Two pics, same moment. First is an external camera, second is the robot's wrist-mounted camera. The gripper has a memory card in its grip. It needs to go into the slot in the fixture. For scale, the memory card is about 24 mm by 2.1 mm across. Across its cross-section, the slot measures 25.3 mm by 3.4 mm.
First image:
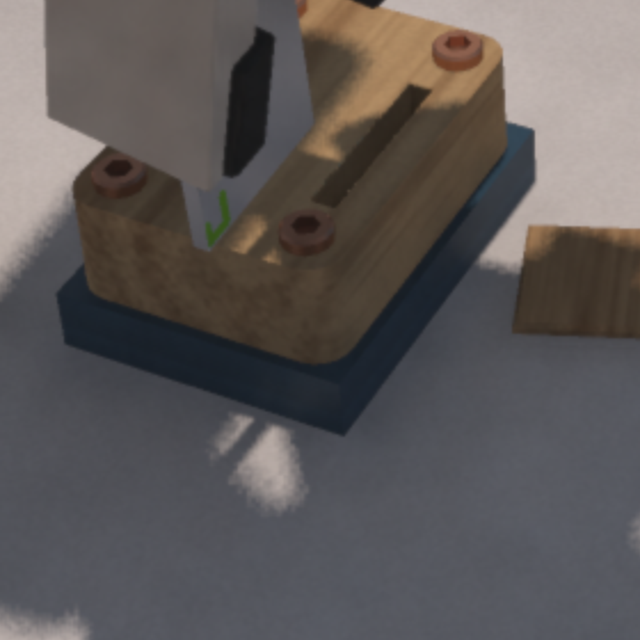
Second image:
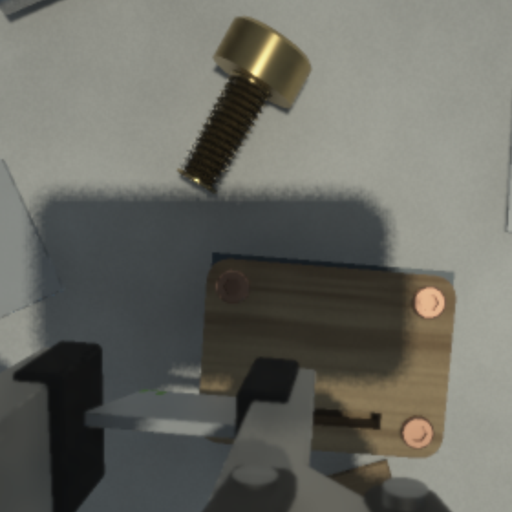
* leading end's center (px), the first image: (255, 184)
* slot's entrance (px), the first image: (373, 143)
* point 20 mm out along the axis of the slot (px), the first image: (362, 13)
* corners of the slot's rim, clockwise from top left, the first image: (409, 82), (432, 89), (334, 207), (310, 199)
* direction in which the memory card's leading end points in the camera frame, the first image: [0.04, 0.81, 0.59]
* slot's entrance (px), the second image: (318, 417)
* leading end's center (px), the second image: (206, 399)
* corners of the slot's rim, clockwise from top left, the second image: (256, 403), (381, 413), (379, 429), (255, 420)
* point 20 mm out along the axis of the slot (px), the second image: (316, 435)
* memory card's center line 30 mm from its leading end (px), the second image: (166, 424)
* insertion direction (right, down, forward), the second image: [-0.02, -0.10, 0.99]
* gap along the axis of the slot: 8.7 mm
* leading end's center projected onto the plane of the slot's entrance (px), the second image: (213, 393)
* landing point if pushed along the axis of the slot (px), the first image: (262, 241)

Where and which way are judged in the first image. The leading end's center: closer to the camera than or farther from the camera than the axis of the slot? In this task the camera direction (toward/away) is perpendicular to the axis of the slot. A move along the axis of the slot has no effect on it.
closer

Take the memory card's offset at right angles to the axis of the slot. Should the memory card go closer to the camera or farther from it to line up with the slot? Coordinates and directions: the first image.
Farther

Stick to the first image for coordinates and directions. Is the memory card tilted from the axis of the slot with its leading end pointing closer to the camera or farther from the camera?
farther

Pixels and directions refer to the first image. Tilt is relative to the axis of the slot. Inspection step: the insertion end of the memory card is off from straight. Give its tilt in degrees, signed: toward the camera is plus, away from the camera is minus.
-2°

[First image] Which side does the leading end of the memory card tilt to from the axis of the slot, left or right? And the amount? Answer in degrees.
right, 2 degrees

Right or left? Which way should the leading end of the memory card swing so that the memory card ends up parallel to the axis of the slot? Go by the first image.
left

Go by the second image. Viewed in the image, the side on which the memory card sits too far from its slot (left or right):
Left

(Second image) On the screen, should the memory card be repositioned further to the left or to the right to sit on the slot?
It should be repositioned further to the right.
